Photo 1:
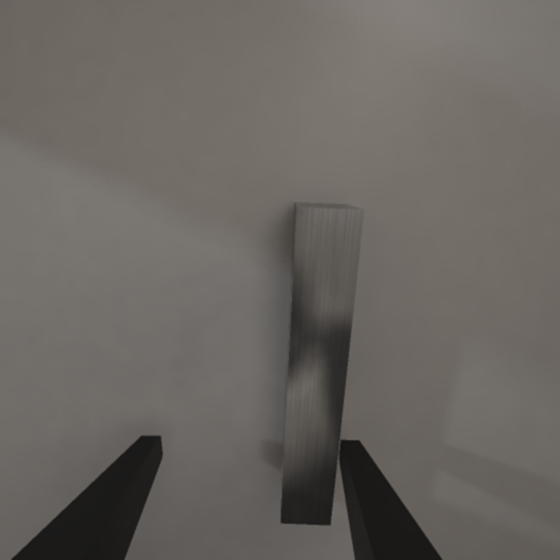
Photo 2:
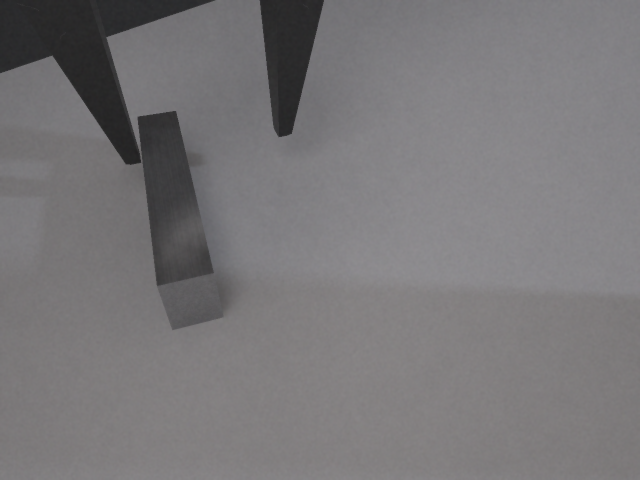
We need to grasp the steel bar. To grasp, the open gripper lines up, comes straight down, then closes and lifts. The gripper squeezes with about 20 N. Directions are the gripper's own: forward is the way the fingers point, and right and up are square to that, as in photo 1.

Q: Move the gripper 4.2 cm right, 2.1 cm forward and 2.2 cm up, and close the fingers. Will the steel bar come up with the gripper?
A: Yes

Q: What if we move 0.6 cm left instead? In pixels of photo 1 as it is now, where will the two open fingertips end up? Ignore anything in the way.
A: [147, 444] and [324, 448]

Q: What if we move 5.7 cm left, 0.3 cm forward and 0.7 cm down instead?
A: [35, 451] and [205, 454]

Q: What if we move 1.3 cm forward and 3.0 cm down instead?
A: [176, 475] and [331, 479]
